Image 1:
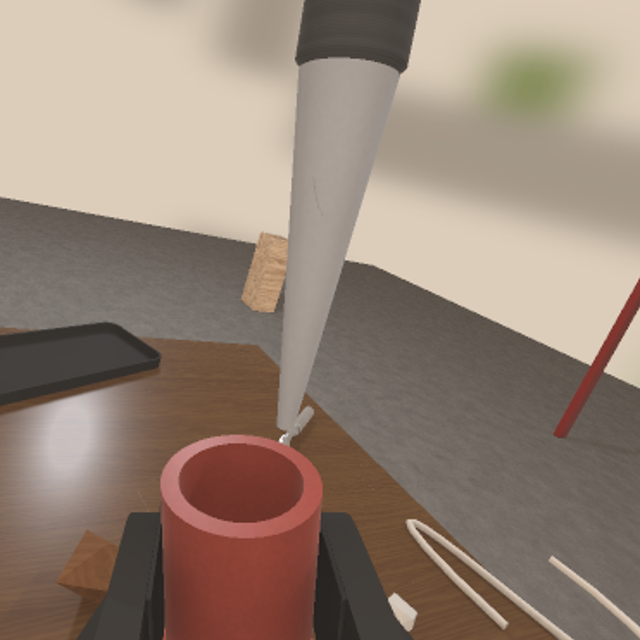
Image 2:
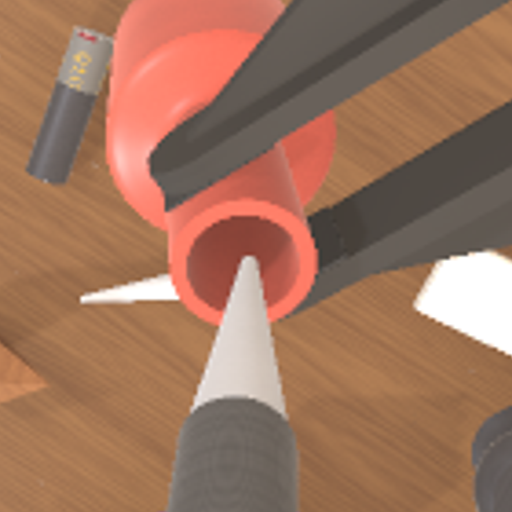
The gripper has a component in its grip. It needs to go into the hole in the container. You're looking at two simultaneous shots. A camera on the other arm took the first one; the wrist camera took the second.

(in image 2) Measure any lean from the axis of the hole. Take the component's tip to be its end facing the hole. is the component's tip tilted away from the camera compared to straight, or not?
yes
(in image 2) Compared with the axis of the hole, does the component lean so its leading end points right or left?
right
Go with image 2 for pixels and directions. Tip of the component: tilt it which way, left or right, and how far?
6° to the left
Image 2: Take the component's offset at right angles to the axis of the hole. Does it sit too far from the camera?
No.
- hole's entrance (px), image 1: (240, 478)
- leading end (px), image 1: (285, 426)
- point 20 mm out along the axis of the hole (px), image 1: (243, 346)
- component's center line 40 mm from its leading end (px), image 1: (343, 101)
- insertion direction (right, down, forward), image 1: [0.00, 0.96, 0.27]
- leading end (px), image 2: (249, 263)
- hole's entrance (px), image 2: (243, 266)
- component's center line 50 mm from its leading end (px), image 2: (234, 485)
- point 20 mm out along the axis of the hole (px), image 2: (256, 339)
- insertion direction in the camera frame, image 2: [0.00, -0.42, 0.91]
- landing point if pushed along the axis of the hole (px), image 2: (243, 229)
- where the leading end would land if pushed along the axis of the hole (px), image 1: (282, 493)
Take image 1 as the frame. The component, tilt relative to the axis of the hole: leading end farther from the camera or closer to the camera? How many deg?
closer, 5°
